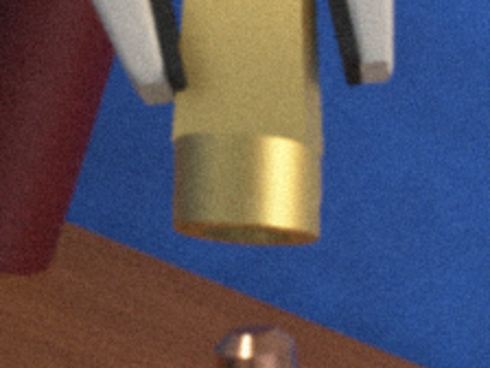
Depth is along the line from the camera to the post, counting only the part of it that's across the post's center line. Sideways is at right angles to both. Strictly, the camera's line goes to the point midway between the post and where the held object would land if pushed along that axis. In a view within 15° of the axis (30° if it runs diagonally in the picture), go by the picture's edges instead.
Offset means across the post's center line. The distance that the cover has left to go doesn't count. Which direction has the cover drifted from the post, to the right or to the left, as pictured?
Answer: It has drifted to the right.
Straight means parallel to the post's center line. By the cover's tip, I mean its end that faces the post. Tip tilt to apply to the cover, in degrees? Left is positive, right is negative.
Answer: -9°
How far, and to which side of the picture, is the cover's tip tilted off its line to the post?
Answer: 9° to the left
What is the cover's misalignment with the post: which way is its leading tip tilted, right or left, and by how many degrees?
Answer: Left, 9 degrees
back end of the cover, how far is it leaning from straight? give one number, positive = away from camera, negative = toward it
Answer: +21°
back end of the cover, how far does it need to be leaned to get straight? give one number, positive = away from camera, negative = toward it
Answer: -21°
